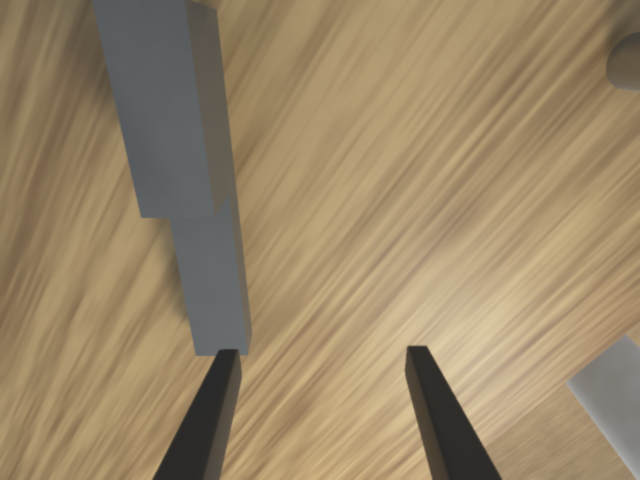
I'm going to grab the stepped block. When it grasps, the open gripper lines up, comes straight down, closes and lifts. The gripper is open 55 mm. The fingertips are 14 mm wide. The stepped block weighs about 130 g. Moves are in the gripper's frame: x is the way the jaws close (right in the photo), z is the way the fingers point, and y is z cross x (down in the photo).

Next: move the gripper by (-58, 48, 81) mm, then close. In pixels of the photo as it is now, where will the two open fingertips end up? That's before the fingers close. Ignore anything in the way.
(171, 327) and (268, 325)

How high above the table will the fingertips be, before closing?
6 mm

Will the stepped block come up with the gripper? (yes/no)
yes

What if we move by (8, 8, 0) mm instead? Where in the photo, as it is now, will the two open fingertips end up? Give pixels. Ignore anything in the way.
(266, 379) and (427, 376)

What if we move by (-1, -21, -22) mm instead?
(215, 357) and (425, 353)
